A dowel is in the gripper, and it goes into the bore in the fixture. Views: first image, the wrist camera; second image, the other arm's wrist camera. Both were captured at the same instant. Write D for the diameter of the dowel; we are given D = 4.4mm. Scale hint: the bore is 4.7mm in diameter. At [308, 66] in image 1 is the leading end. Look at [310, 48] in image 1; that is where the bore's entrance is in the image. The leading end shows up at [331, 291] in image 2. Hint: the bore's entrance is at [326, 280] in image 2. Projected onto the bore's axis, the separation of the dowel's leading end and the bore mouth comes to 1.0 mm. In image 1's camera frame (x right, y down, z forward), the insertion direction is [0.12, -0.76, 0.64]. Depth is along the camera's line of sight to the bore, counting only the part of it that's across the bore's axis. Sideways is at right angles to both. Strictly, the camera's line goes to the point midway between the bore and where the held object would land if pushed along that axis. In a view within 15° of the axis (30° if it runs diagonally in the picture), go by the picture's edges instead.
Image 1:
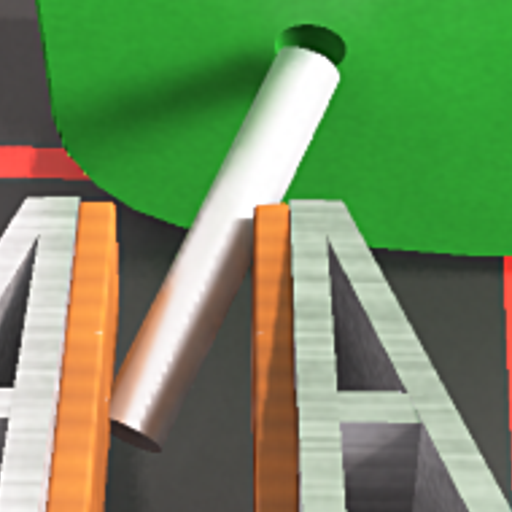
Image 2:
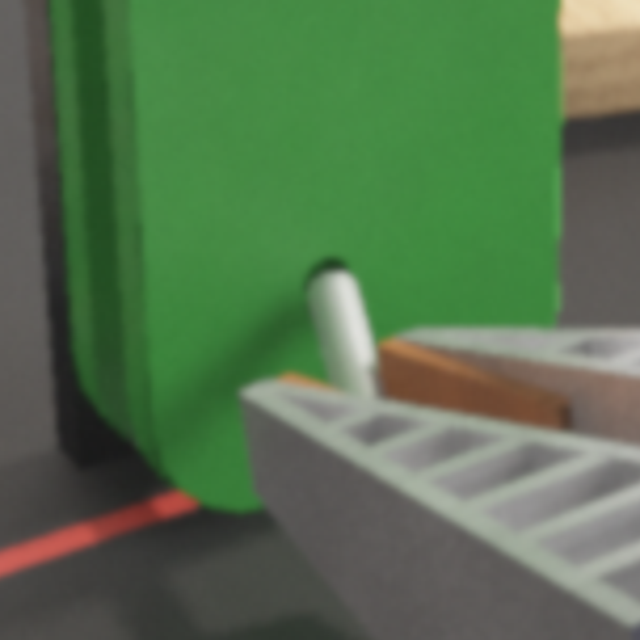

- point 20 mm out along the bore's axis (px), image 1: [281, 307]
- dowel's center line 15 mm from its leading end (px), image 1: [212, 263]
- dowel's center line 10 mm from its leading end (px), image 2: [351, 364]
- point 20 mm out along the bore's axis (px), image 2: [439, 377]
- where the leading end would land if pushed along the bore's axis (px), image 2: [326, 287]
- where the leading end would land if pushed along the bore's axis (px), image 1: [309, 55]

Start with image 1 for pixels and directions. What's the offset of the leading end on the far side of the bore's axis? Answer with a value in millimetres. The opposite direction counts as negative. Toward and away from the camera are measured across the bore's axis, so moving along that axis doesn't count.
0.7

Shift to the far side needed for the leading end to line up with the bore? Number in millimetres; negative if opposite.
-0.7

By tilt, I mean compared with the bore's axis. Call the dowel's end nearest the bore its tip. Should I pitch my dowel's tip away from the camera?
Yes.

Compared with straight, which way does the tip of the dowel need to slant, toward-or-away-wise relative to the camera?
Away from the camera

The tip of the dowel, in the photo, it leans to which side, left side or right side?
right

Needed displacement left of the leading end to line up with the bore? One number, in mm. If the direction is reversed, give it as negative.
0.0

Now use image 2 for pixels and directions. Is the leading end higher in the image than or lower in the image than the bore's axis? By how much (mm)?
0.5 mm lower

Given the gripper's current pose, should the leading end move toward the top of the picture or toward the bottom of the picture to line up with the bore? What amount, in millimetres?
0.5 mm up
